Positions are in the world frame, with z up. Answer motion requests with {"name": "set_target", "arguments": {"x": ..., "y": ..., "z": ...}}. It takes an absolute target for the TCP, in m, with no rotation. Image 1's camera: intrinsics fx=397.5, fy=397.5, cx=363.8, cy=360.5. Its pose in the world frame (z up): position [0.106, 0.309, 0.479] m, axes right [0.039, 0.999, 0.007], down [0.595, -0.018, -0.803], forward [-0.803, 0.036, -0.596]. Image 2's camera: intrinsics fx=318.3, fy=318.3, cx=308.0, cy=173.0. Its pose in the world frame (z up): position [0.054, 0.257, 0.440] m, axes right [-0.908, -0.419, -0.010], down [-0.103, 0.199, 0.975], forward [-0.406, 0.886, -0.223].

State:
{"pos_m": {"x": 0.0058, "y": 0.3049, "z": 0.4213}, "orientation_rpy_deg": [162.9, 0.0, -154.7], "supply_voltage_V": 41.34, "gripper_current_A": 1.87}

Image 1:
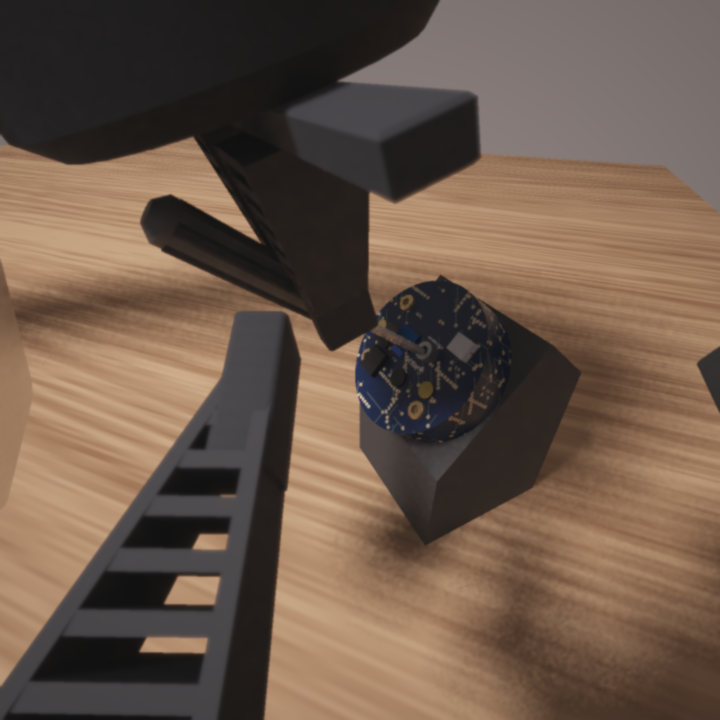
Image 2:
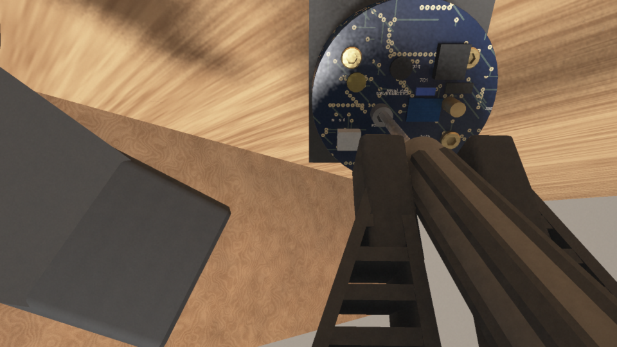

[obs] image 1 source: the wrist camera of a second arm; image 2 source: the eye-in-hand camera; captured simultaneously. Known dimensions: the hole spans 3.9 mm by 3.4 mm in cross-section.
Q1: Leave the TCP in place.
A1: {"name": "set_target", "arguments": {"x": 0.0058, "y": 0.3049, "z": 0.4213}}
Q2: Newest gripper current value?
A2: 1.87 A
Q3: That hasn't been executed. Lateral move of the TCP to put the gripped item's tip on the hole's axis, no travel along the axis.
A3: {"name": "set_target", "arguments": {"x": 0.0056, "y": 0.3054, "z": 0.4219}}
